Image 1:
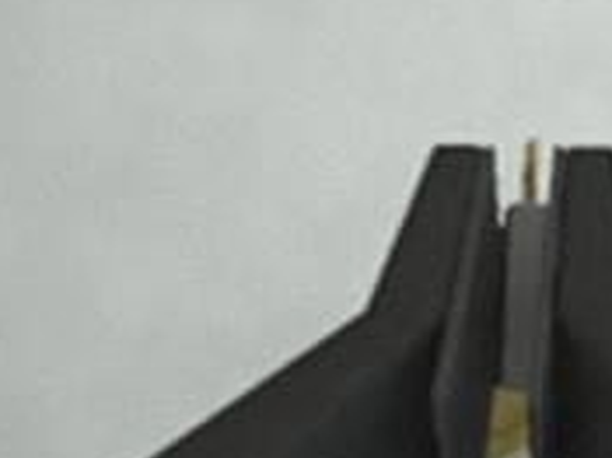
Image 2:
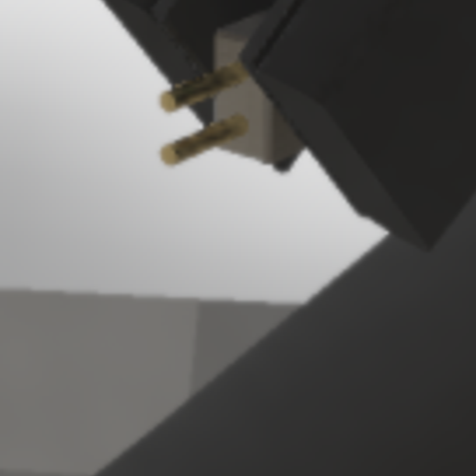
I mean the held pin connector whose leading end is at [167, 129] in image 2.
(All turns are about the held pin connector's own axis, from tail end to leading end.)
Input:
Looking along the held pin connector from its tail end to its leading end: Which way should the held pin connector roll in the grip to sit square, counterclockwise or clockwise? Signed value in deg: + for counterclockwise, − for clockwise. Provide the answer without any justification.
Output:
12
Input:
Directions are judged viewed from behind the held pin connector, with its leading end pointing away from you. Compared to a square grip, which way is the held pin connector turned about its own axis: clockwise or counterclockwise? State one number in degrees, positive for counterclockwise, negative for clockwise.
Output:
-12
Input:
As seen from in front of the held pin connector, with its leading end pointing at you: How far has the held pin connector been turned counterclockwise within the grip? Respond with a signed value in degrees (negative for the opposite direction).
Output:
12
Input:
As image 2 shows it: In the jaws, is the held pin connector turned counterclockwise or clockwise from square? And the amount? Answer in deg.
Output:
12 degrees counterclockwise
